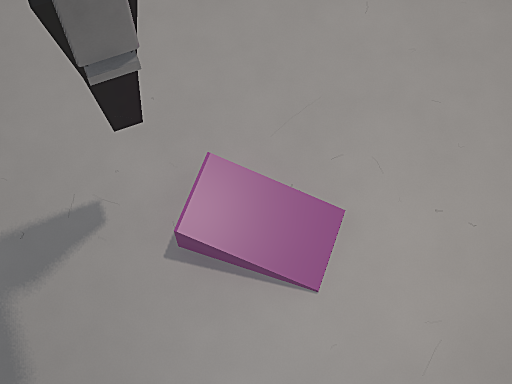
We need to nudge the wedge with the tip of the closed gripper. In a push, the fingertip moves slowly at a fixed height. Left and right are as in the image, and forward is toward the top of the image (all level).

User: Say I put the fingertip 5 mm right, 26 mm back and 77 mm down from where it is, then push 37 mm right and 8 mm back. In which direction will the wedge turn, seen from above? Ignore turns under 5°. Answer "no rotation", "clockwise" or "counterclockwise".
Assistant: counterclockwise
